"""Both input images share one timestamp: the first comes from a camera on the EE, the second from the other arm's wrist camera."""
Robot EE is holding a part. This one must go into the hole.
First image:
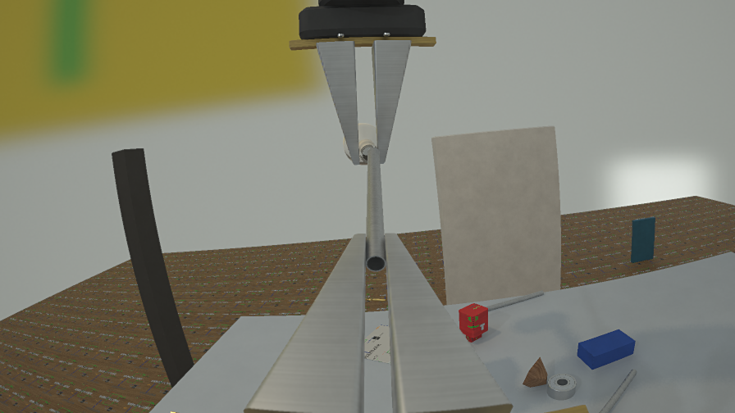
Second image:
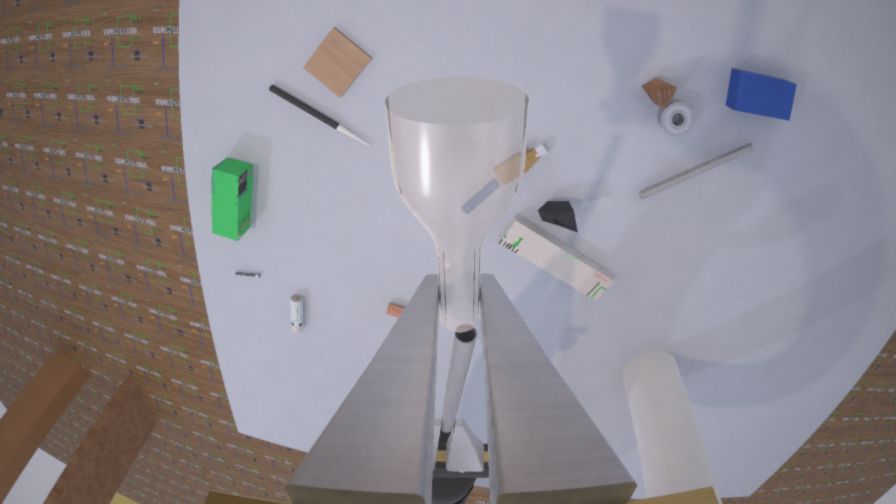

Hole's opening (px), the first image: [369, 154]
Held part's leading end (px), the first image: [373, 152]
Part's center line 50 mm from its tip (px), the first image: [374, 183]
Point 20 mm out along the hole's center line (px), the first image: [371, 158]
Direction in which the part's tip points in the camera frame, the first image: [0.01, -0.48, 0.88]
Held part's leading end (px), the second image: [466, 333]
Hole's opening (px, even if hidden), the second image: [459, 317]
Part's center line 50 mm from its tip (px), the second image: [455, 382]
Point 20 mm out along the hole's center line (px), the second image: [460, 352]
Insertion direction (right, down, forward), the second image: [-0.02, -0.78, -0.62]
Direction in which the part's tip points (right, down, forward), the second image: [0.06, -0.62, -0.78]
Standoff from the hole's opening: 0.68 cm
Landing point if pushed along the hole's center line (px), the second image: [466, 320]
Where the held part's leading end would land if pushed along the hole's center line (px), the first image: [372, 151]
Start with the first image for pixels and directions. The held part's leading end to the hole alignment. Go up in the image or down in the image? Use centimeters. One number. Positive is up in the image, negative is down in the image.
-0.17
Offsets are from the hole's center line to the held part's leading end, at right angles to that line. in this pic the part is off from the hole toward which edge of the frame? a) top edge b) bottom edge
a
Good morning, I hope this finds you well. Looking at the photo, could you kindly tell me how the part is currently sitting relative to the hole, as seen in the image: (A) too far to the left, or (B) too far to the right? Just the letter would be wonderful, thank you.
B
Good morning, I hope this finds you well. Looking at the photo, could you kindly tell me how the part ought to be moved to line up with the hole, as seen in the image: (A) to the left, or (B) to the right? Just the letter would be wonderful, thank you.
A
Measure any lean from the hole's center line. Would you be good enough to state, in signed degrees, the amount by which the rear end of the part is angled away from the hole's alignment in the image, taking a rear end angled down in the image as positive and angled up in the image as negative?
+13.4°
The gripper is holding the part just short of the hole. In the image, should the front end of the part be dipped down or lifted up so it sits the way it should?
down
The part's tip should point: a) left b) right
a
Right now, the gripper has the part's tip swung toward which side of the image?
Right
